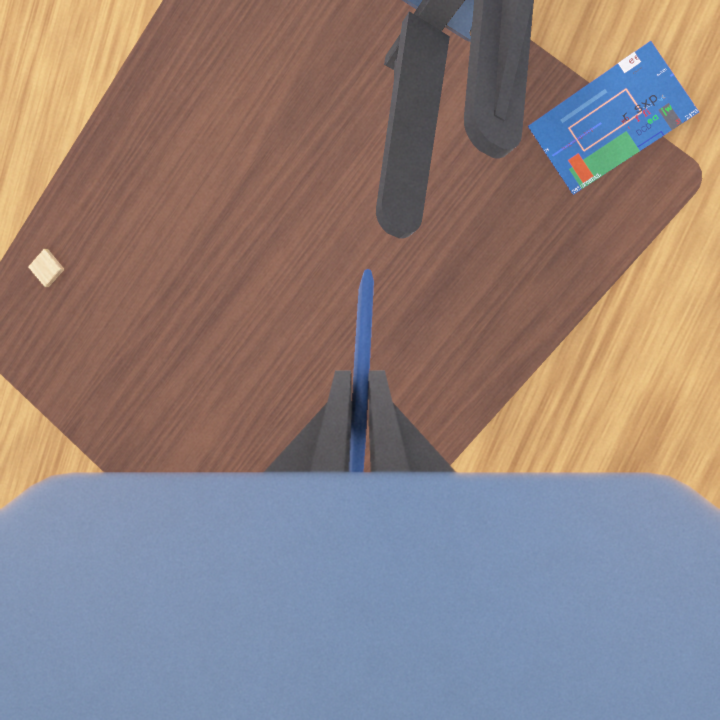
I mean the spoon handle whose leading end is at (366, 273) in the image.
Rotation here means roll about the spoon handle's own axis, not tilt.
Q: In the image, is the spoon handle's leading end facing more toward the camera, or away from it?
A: Away

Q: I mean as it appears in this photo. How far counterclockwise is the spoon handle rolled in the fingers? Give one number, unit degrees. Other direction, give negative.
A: -12

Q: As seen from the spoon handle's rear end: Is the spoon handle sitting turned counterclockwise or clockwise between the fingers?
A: Clockwise

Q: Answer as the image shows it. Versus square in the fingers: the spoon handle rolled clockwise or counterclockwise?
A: Clockwise
